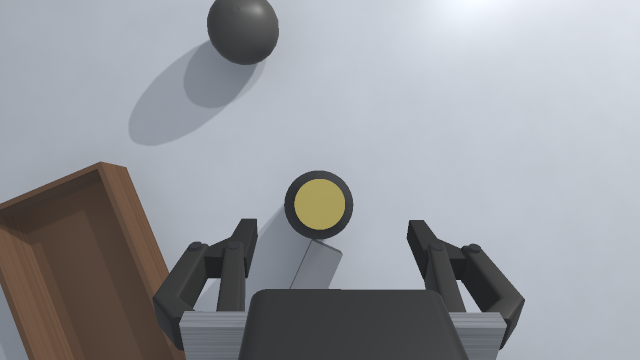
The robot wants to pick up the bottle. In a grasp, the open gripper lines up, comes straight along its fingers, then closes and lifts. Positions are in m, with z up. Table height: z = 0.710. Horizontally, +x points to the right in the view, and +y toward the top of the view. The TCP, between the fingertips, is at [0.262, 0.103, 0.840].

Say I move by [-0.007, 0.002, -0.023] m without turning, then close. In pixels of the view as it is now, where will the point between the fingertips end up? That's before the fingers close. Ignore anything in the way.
[316, 222]

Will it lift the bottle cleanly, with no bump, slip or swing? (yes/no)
no
